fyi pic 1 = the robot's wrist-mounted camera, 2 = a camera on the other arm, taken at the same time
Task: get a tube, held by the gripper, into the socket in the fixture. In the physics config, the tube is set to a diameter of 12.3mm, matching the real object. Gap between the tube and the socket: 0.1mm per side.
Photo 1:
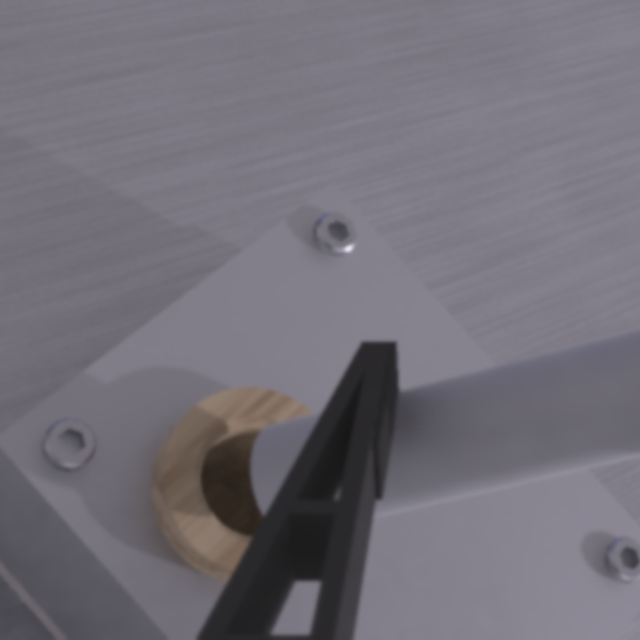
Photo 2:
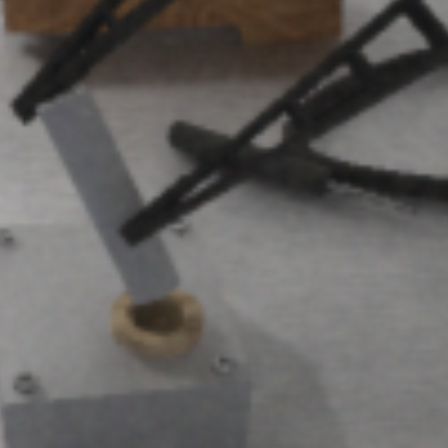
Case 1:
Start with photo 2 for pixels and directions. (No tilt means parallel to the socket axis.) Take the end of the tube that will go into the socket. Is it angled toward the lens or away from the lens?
Toward the lens
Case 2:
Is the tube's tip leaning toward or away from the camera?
It's leaning toward the camera.
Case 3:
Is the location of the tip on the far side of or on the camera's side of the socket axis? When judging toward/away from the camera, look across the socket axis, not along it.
far side
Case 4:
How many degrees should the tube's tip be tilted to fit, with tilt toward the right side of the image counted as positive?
-27°
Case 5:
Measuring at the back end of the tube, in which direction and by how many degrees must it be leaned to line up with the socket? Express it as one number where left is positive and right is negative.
-27°
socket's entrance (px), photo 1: (258, 478)
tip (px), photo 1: (284, 479)
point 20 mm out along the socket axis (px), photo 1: (328, 417)
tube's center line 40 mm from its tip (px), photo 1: (618, 397)
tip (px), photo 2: (157, 291)
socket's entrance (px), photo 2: (157, 313)
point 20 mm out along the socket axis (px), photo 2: (159, 241)
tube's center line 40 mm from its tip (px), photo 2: (76, 127)
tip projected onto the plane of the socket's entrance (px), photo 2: (157, 308)
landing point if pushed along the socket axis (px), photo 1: (268, 493)
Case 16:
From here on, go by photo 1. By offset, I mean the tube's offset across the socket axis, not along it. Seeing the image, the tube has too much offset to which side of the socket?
The right
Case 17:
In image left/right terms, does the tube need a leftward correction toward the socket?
Yes
